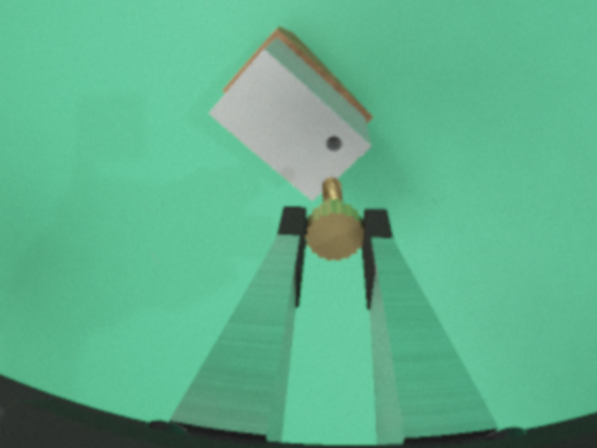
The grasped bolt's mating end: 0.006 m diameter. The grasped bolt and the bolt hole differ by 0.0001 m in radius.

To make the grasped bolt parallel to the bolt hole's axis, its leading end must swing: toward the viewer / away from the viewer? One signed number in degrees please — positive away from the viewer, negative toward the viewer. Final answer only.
-1

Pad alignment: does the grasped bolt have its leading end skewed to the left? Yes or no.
Yes

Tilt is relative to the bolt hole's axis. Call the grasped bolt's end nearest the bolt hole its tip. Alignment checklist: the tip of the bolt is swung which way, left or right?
left

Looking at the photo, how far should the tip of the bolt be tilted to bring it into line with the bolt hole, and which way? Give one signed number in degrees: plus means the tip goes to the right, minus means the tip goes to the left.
2°

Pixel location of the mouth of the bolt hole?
[334, 143]

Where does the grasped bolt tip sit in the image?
[331, 185]

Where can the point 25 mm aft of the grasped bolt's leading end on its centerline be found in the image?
[334, 229]

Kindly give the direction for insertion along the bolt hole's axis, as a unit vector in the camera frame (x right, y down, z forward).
[0.06, -0.35, 0.94]

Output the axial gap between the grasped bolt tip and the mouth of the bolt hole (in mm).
32.4 mm

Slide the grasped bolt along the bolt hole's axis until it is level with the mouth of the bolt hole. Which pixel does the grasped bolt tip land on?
[331, 145]

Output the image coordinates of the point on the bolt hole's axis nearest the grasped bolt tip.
[334, 183]
